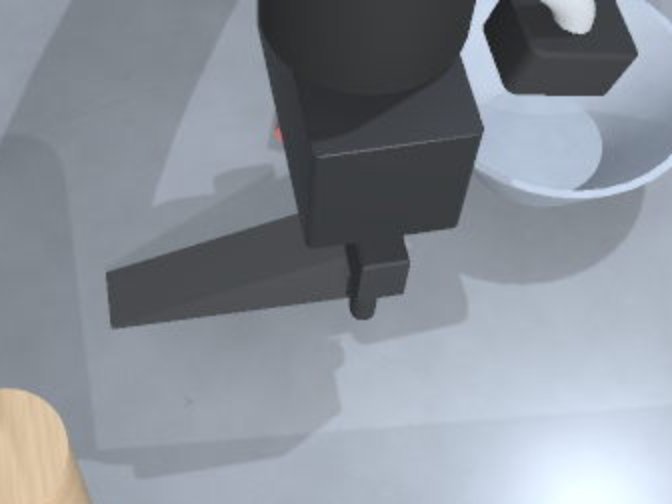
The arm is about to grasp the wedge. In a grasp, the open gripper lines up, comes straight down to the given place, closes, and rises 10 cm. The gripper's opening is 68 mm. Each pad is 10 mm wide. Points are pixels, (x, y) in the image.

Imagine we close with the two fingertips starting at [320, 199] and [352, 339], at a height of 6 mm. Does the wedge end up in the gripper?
Yes
